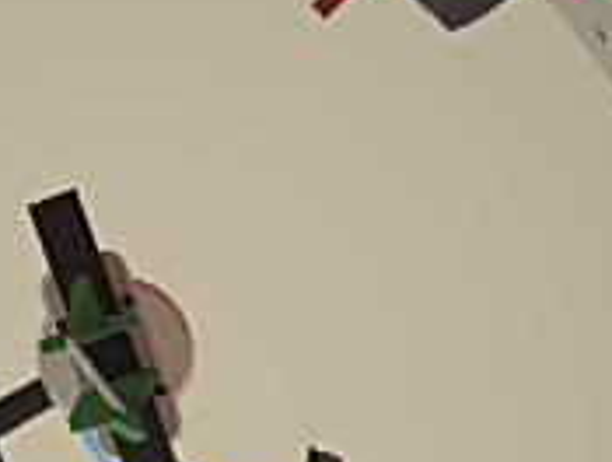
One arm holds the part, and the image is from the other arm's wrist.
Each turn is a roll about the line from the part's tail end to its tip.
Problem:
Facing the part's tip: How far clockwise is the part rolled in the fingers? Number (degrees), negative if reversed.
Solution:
-16

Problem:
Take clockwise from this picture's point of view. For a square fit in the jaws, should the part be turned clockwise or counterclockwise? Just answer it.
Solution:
Clockwise
